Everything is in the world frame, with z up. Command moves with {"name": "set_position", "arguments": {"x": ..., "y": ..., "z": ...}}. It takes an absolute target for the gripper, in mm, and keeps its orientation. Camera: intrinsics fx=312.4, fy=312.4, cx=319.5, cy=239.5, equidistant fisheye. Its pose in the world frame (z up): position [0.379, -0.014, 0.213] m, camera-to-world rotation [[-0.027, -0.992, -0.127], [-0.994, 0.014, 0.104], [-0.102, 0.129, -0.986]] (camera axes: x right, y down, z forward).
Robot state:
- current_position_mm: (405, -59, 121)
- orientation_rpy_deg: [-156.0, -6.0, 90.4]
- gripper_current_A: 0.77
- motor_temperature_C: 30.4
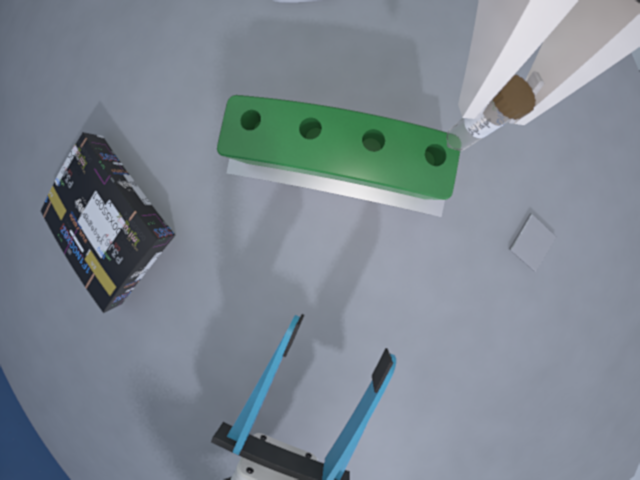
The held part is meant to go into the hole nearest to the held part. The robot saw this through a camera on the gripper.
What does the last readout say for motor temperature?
30.4 C
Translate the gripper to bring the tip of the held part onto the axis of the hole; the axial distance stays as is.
{"name": "set_position", "arguments": {"x": 403, "y": -58, "z": 121}}
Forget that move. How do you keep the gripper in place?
{"name": "set_position", "arguments": {"x": 405, "y": -59, "z": 121}}
